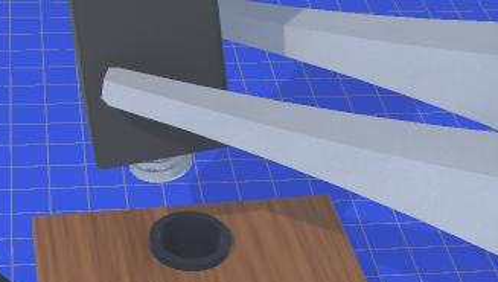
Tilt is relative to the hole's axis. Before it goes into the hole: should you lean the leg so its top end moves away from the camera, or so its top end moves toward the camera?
toward

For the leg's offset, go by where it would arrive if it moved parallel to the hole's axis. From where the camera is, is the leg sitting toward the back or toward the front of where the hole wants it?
back

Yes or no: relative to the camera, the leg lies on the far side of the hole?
Yes

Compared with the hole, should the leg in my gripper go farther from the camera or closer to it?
It should go closer to the camera.

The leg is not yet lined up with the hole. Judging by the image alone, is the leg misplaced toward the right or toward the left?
Toward the left

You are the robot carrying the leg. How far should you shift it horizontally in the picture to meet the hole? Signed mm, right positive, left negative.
+8 mm

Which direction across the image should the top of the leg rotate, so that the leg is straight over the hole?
Right

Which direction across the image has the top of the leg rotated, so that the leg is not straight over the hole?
Left
